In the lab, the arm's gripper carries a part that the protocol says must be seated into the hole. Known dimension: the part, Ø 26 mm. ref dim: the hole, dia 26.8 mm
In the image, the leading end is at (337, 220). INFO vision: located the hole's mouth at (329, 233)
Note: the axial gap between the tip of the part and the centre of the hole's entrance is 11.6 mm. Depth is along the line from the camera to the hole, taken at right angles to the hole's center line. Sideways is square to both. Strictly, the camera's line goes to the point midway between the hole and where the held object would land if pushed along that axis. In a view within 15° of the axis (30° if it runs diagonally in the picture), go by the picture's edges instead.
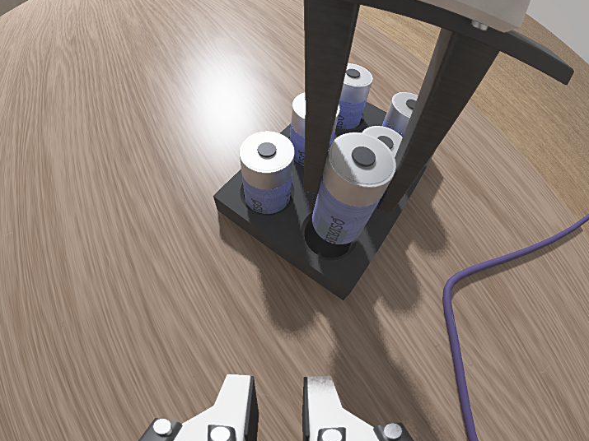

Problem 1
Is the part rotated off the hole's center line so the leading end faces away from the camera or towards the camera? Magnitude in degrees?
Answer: 0°
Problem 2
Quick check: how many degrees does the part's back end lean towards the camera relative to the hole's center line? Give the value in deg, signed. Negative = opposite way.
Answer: 0
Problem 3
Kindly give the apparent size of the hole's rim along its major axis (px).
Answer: 50 px
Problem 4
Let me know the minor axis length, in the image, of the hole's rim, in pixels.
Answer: 45 px
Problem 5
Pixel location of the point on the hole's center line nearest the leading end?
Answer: (333, 223)
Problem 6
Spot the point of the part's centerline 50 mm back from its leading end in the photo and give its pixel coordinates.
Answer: (363, 157)
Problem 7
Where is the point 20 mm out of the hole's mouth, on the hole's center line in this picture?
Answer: (336, 214)
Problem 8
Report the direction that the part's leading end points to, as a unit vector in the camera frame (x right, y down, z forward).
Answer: [-0.06, 0.49, 0.87]
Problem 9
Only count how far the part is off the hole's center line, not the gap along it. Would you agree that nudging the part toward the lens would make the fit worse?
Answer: No
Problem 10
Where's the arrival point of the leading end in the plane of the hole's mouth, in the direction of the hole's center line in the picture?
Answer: (333, 231)
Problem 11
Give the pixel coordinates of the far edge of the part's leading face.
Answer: (345, 200)
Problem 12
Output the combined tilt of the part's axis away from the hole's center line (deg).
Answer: 0°
